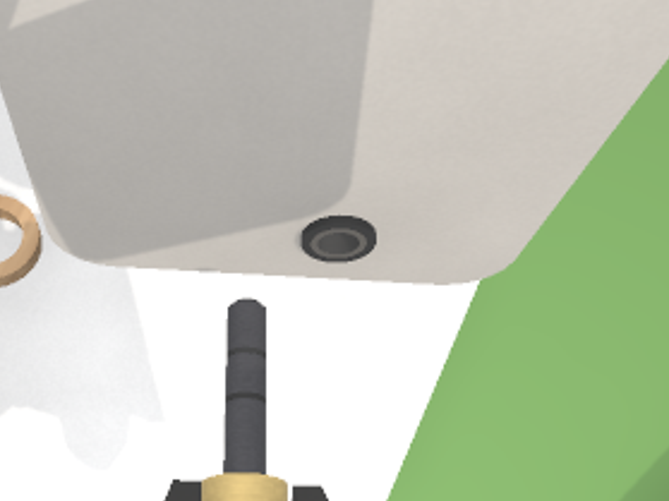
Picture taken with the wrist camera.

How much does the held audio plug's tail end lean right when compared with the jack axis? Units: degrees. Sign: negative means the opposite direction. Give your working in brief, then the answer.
Tip at (246, 304)
30 mm back along its center line: (244, 484)
If it were straight, that would be at (241, 484)
The difference has a component of 3.4 px right
At about 6.71 px/mm, that's 3.4 / 6.71 = 0.5 mm
Its tail end leans asin(0.5 / 30) = 1° that way, so its tip points left
So: +1
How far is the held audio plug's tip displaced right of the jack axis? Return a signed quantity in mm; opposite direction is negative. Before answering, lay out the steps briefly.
Tip at (246, 304), jack at (338, 243)
Gap along the axis ≈ 8.6 mm
Pushed straight in, it lands at (248, 259)
Its miss has a component of 89.9 px left
Scale that way ≈ 6.11 px/mm
Offset = 89.9 / 6.11 = 14.7 mm
So: -14.7
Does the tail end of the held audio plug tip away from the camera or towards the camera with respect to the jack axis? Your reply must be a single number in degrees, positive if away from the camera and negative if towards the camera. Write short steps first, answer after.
If it were straight, the held audio plug would be seen about 63° from end-on
It's seen about 62° from end-on
Its tail end leans 63 - 62 = 1° towards the camera, so its tip points away from the camera
So: -1
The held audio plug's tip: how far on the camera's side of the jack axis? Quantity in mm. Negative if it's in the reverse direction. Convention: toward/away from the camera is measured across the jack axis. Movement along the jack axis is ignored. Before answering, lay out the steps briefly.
Tip at (246, 304), jack at (338, 243)
Gap along the axis ≈ 8.6 mm
Pushed straight in, it lands at (248, 259)
Its miss has a component of 15.0 px away from the camera
Scale that way ≈ 3.2 px/mm
Offset = 15.0 / 3.2 = 4.7 mm
So: -4.7
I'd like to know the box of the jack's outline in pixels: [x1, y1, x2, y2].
[317, 232, 359, 254]
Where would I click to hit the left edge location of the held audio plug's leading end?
(233, 304)
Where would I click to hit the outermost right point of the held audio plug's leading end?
(260, 304)
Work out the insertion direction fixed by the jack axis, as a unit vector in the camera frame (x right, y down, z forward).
[0.03, -0.93, 0.37]
